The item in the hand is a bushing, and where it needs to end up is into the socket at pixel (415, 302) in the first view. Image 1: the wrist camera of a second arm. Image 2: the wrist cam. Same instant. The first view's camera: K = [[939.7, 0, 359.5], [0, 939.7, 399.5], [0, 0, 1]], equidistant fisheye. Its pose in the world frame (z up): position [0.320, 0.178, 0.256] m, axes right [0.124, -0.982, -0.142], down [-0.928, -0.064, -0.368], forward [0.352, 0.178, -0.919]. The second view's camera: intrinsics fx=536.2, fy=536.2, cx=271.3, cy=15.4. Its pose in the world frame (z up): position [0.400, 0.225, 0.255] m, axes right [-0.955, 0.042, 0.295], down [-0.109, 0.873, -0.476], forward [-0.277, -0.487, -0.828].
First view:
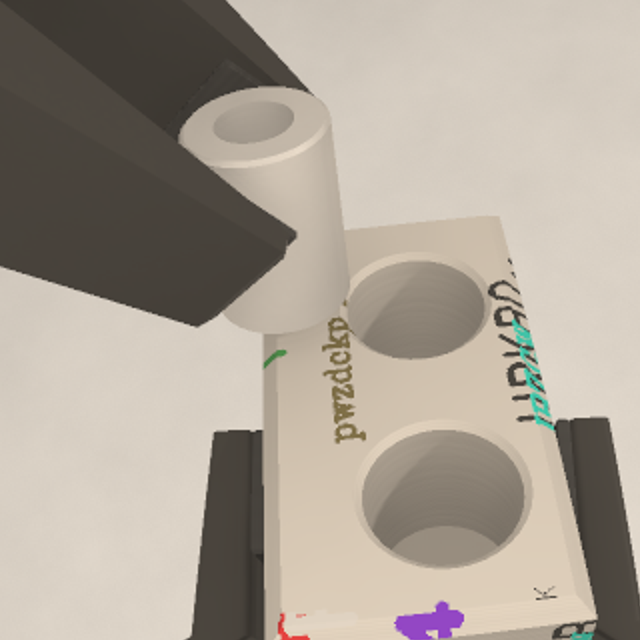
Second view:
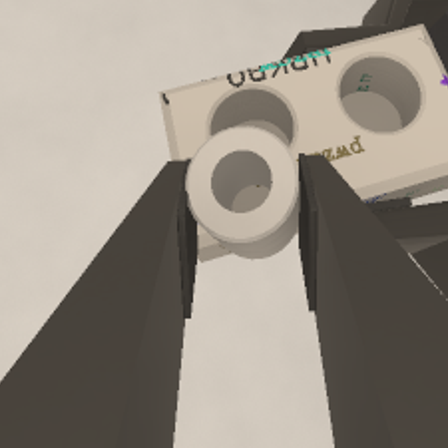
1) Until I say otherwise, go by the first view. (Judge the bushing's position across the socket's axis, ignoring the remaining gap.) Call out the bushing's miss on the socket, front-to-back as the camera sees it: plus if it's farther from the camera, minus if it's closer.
+3.9 mm
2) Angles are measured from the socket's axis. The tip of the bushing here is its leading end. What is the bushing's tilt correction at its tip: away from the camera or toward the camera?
The tip needs 3° away from the camera.
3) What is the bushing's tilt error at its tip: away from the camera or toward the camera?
The tip is off by 3° toward the camera.
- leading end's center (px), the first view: (283,287)
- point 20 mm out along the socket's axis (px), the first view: (406,170)
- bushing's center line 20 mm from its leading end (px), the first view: (258,150)
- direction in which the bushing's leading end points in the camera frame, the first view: [0.08, 0.67, 0.74]
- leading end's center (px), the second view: (255,209)
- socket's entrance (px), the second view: (251,126)
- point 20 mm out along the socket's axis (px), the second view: (246,89)
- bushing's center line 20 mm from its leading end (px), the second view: (244,186)
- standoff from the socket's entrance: 1.8 mm
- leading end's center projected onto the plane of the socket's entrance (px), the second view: (255,211)
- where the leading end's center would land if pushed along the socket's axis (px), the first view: (285,297)
